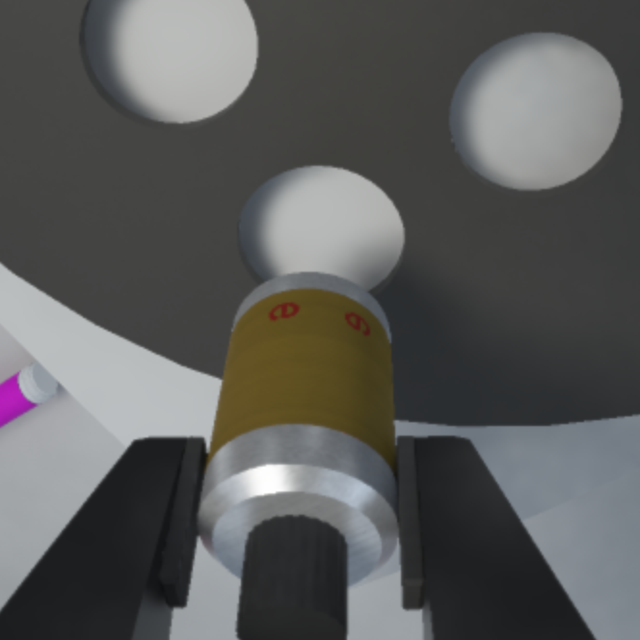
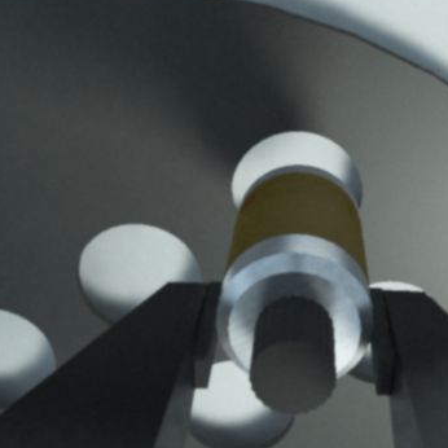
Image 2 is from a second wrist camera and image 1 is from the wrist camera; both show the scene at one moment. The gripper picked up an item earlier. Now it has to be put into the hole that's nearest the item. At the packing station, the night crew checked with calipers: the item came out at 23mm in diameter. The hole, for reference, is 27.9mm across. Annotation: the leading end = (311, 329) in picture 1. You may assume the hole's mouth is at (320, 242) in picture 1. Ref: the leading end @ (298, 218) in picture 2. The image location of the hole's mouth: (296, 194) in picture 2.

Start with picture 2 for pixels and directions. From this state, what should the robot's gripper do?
Move the item 3.3 mm farther from the camera. Then guide it straight in.
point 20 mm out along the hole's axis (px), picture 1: (312, 312)
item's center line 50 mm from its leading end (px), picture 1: (292, 613)
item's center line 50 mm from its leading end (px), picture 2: (293, 366)
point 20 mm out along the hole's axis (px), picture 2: (297, 234)
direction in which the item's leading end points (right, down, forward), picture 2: [0.01, -0.40, 0.91]
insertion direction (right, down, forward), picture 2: [-0.01, -0.41, 0.91]
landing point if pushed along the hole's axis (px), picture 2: (298, 180)
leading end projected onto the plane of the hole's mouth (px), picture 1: (319, 259)
